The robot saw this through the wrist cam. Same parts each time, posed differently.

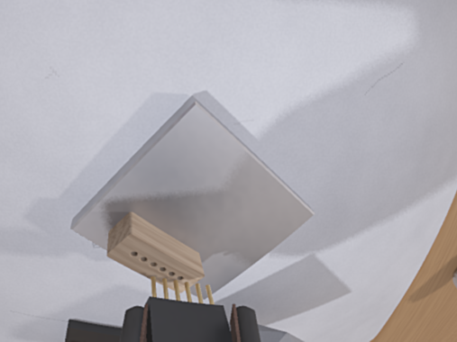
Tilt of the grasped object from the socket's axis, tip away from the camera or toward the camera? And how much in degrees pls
0 degrees

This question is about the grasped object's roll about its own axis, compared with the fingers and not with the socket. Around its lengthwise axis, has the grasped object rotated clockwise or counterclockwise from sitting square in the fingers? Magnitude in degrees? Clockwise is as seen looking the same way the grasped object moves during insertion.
clockwise, 23 degrees

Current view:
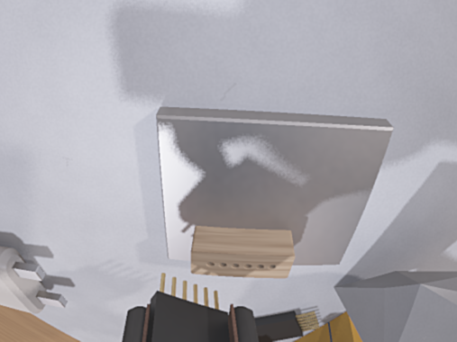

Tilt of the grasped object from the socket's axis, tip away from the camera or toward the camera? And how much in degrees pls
away, 9 degrees

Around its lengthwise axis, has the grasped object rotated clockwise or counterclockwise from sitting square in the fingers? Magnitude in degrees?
clockwise, 28 degrees

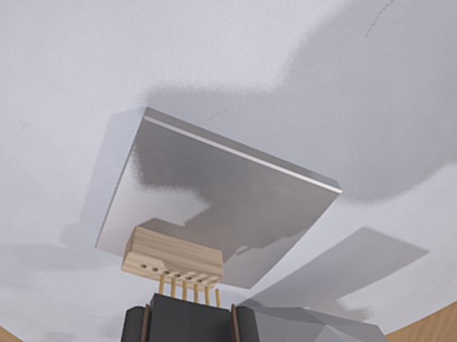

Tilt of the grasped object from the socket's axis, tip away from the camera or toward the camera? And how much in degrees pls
away, 9 degrees

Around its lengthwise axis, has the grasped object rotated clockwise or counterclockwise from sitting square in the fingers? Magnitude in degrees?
clockwise, 21 degrees

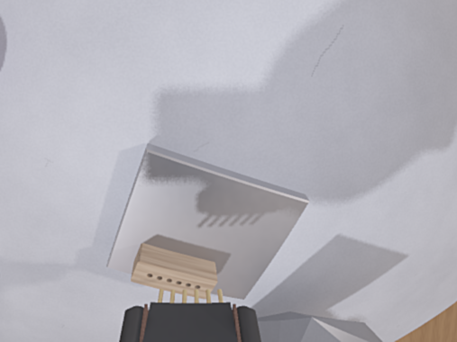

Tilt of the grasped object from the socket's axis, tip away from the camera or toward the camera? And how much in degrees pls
away, 13 degrees

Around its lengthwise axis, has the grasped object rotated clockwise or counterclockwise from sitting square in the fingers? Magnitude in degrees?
0 degrees

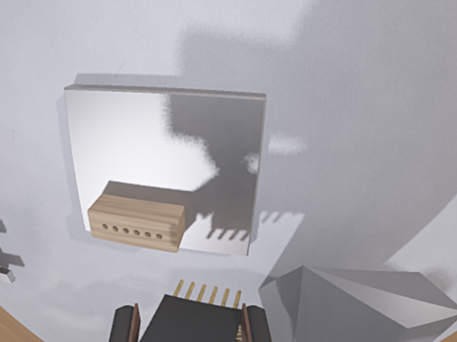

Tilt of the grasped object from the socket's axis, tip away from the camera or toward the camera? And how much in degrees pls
away, 3 degrees

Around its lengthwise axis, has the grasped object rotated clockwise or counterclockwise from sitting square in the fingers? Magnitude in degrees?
clockwise, 1 degree

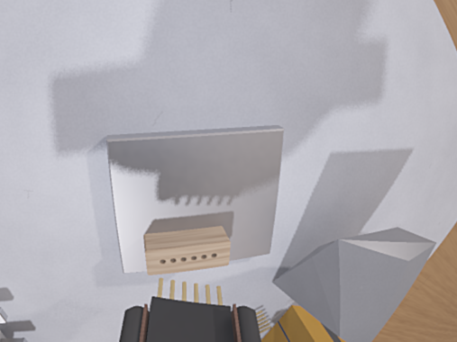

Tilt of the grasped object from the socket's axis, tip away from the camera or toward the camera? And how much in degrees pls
toward, 2 degrees

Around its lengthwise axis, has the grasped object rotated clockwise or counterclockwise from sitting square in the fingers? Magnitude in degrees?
clockwise, 12 degrees

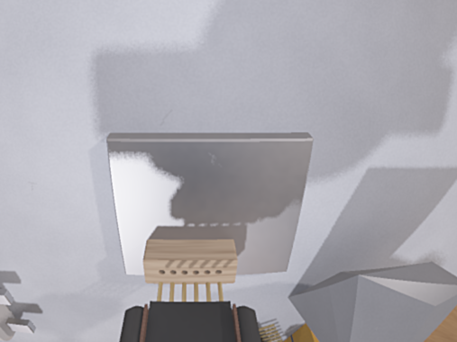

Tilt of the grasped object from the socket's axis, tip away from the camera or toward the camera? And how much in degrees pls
0 degrees

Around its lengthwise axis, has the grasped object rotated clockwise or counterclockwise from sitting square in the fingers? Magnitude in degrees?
0 degrees

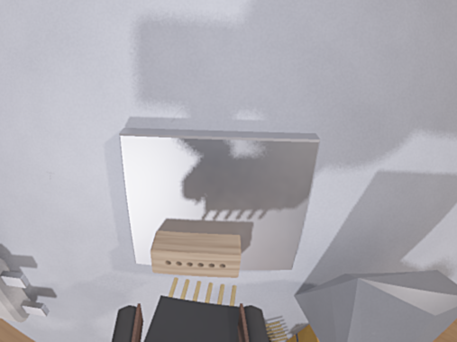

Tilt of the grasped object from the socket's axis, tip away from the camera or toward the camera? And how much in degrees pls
toward, 2 degrees

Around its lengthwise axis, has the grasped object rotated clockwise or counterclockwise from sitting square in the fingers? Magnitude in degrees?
0 degrees
